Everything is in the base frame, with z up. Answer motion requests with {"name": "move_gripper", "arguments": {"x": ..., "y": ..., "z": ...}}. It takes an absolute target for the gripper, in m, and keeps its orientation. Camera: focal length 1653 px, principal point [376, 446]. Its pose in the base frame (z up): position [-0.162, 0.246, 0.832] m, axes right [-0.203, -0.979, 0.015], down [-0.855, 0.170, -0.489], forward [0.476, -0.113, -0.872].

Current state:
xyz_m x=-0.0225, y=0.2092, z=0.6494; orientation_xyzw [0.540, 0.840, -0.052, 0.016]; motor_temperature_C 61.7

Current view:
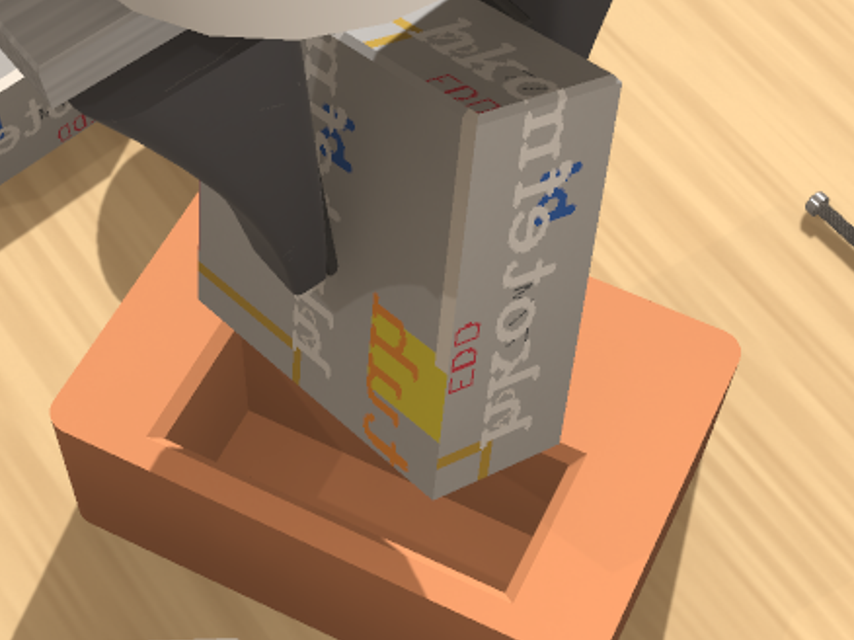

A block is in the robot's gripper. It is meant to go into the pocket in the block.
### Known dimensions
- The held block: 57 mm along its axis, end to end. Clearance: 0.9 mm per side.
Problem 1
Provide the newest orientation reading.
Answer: [0.540, 0.840, -0.052, 0.016]

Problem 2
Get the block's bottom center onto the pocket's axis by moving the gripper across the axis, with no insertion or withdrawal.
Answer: {"name": "move_gripper", "arguments": {"x": -0.0238, "y": 0.2098, "z": 0.6494}}
